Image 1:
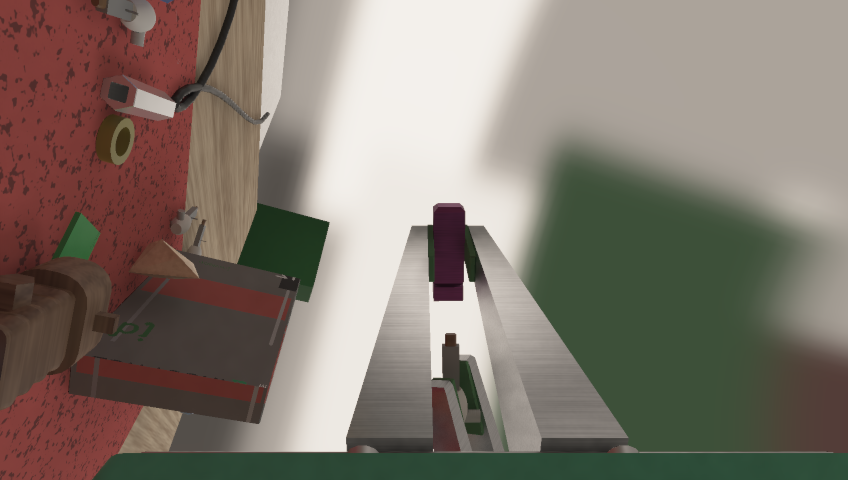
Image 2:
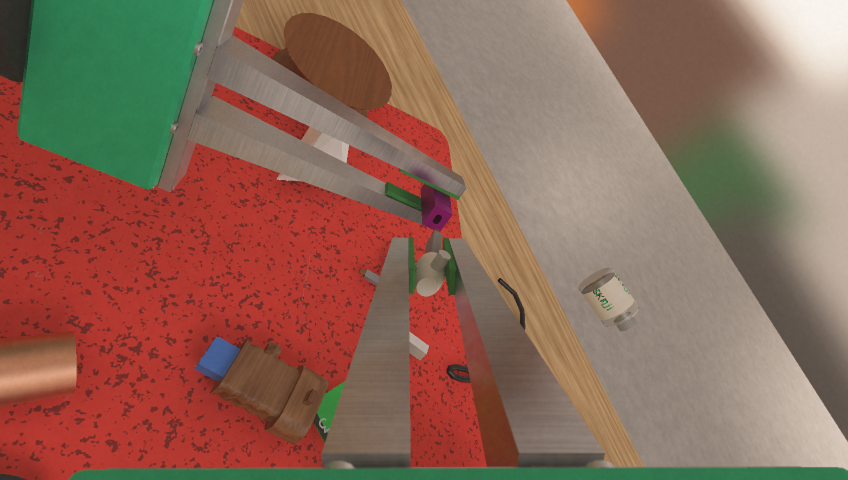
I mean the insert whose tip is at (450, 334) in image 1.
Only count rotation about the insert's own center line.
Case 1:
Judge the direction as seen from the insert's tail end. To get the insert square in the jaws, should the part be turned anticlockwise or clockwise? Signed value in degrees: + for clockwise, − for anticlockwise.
-27.3

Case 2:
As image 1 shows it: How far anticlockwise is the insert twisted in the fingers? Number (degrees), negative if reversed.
27.3

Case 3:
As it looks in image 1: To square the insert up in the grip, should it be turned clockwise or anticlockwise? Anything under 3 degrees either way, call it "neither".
clockwise
